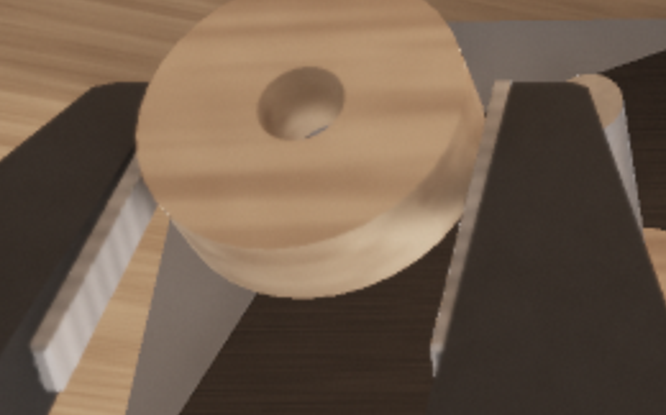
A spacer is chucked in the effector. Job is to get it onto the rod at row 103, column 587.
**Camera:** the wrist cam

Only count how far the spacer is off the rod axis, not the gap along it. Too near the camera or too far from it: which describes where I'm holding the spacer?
Too near the camera.
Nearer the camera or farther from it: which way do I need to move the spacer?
Farther from it.
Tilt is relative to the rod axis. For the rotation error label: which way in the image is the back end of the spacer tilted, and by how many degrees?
Left, 3°
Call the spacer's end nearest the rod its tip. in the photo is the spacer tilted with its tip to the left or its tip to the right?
right
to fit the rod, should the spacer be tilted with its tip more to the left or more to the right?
left
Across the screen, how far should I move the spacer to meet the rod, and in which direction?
21.6 mm to the right
